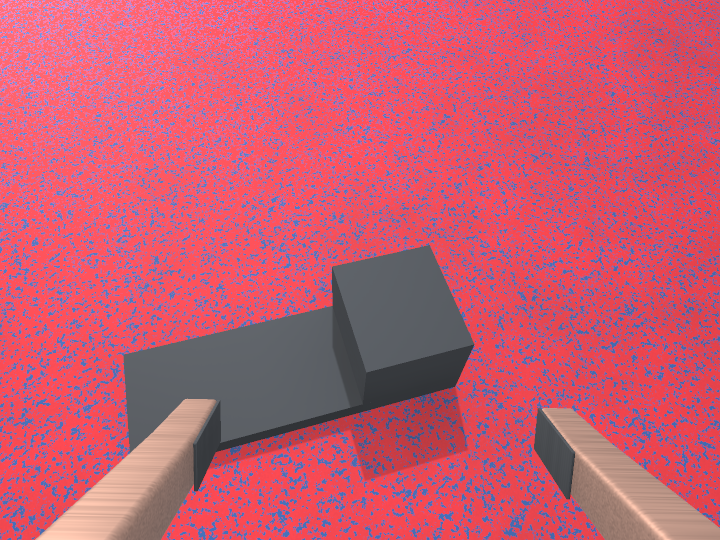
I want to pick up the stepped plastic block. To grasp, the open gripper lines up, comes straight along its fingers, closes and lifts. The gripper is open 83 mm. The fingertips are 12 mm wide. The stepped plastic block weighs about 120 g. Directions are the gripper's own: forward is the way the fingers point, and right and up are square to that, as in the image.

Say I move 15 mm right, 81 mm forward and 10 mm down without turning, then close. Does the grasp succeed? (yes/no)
yes
